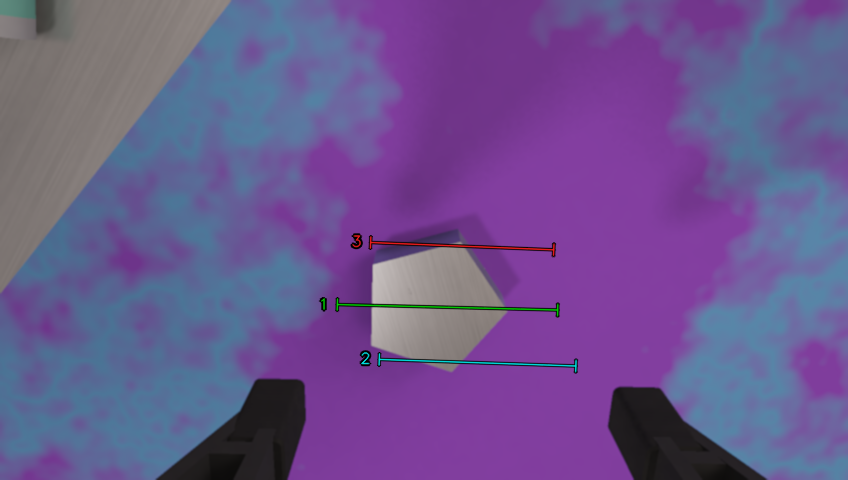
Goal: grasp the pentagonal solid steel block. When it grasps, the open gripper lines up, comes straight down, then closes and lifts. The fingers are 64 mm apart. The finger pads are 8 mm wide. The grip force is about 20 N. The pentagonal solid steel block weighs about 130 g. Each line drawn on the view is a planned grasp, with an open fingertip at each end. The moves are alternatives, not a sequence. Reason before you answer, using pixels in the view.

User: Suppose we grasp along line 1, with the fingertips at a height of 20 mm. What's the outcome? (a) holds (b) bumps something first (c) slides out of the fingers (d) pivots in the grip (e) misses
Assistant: Open fingertips: (337, 304) and (557, 309)
Way in: clear.
Between the pads: nothing. They close 7 mm short of it.
Answer: e

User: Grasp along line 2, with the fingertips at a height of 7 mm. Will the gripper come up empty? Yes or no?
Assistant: Open fingertips: (379, 359) and (575, 366)
Way in: clear.
The fingers overlap it by 6 mm from their tips.
They only catch its edge, so the first finger pushes it aside.
Answer: Yes
